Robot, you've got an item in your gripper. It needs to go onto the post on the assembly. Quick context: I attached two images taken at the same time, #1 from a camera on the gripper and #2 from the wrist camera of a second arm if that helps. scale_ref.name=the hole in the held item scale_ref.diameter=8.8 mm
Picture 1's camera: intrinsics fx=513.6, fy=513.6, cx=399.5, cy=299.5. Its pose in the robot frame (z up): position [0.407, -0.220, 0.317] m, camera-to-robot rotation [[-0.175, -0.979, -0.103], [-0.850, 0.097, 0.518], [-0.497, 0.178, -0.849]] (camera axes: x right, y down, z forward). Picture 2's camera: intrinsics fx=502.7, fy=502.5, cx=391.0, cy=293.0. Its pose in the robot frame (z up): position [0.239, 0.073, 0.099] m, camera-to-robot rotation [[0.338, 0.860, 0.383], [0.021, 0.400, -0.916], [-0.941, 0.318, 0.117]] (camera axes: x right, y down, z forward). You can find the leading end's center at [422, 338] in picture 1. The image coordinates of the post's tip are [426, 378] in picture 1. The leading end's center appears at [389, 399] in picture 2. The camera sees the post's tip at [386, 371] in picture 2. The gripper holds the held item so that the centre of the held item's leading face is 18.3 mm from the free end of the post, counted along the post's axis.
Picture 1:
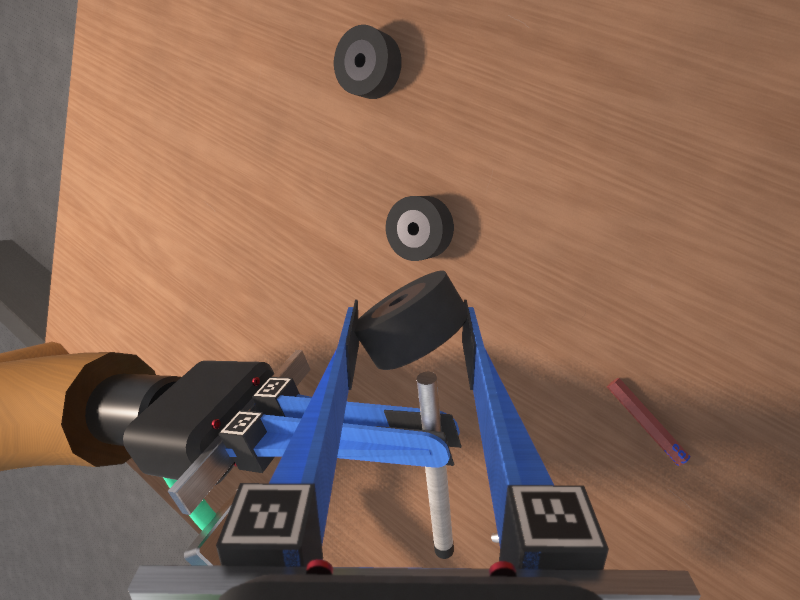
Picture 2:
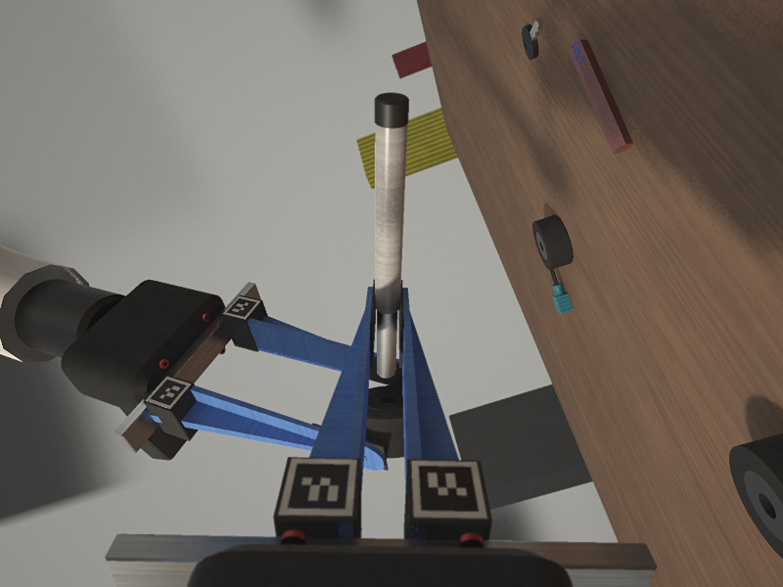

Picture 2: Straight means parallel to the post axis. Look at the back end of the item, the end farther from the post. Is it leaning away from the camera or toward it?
Toward it
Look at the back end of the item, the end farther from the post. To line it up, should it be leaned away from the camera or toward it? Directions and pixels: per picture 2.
Away
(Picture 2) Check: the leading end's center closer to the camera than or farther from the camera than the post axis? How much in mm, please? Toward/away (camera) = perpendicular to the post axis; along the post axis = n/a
closer, 1 mm
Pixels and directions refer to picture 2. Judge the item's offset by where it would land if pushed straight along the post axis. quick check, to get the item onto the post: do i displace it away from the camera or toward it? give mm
away from the camera, 1 mm
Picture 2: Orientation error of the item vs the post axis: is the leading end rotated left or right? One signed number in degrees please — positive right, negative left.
-5
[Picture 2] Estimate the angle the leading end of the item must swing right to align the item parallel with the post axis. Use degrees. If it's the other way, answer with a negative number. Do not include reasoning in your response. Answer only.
5
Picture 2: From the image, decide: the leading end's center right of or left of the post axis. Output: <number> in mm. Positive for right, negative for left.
2
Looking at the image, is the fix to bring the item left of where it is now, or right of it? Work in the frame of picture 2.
The fix is to bring it left.
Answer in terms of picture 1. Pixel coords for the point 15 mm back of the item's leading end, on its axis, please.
[402, 307]
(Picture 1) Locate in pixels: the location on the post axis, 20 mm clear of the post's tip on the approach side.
[422, 338]
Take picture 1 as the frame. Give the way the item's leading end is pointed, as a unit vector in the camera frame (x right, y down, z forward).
[0.52, 0.83, 0.19]
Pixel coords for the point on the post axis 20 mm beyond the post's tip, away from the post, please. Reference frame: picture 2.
[385, 400]
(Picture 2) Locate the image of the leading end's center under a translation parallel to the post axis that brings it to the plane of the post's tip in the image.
[390, 372]
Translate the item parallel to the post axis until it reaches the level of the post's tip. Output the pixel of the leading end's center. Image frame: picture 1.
[426, 374]
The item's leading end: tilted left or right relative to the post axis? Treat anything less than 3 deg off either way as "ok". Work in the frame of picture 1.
right
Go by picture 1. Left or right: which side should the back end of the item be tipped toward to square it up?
Right
